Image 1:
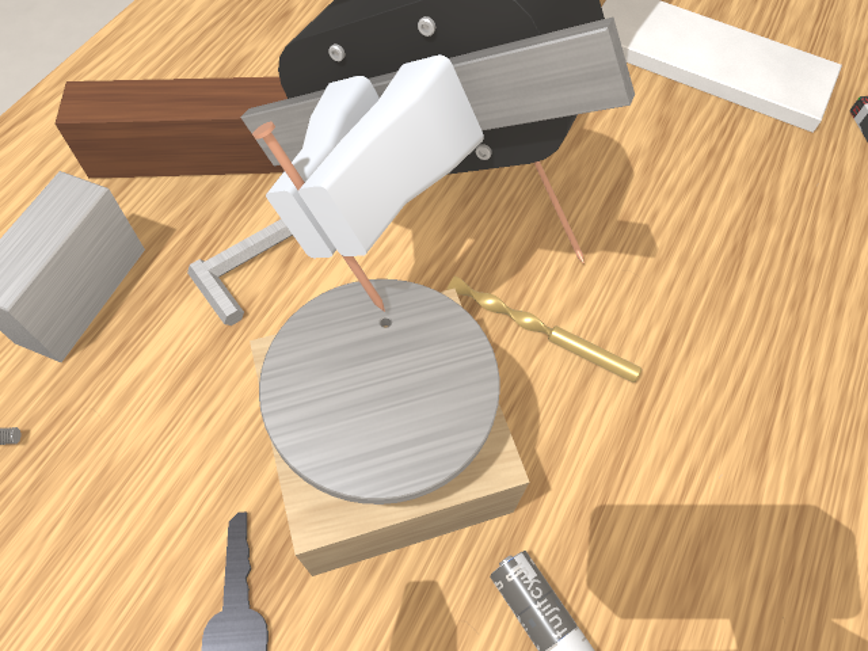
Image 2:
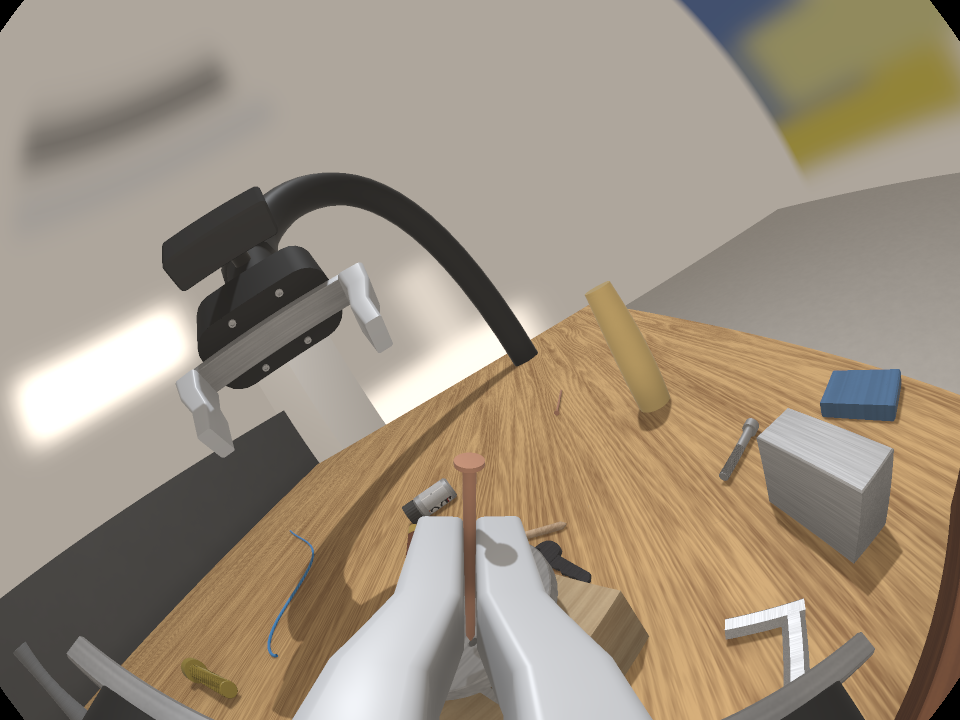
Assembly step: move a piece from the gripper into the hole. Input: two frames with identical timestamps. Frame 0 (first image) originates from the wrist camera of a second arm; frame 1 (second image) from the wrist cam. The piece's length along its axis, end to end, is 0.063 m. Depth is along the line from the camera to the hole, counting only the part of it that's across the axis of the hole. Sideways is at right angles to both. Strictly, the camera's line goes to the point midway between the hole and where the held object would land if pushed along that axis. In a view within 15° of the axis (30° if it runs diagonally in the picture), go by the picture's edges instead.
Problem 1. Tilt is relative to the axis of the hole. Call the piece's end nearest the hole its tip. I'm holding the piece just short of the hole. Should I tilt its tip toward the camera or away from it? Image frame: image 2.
Toward the camera.

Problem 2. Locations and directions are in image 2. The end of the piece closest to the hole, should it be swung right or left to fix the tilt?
It should be swung right.

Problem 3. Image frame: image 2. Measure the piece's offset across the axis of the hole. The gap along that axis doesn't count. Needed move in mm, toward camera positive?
-2 mm
